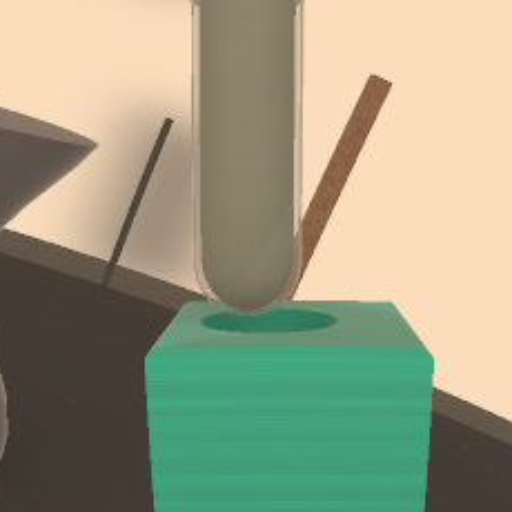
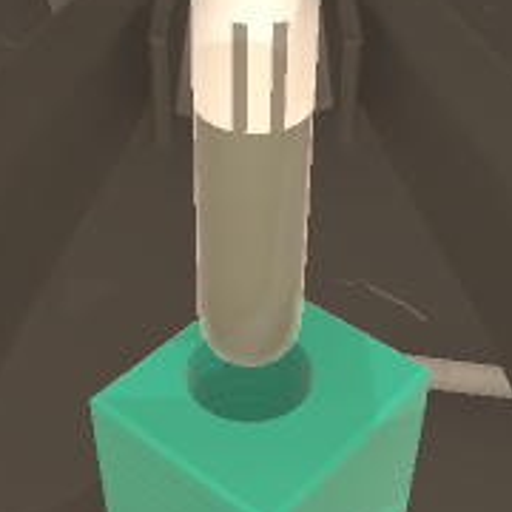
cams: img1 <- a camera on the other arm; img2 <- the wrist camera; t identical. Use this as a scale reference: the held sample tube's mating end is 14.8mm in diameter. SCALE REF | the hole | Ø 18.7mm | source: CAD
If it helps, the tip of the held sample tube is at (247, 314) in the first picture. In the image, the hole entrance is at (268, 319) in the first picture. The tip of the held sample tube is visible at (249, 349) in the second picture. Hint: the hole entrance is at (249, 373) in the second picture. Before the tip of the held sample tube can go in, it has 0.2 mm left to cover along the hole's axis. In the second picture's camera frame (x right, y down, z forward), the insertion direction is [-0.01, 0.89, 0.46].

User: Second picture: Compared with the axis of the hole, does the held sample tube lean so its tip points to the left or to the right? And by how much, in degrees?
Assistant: 0°
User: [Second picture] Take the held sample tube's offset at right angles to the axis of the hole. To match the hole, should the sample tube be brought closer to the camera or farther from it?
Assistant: Closer
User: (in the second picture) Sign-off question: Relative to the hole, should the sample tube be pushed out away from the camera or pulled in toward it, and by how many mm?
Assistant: In toward the camera, 4.6 mm
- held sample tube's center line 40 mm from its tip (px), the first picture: (247, 30)
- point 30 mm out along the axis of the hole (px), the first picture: (267, 99)
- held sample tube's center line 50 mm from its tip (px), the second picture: (254, 59)
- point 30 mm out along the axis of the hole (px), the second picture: (250, 214)
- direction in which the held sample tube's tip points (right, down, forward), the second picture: [-0.01, 0.89, 0.47]
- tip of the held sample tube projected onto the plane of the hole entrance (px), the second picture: (249, 350)
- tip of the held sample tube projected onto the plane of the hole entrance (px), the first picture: (247, 315)
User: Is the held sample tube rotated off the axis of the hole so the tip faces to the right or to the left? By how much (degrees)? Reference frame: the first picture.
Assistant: 0°
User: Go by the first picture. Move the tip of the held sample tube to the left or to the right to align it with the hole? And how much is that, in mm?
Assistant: right, 2.9 mm
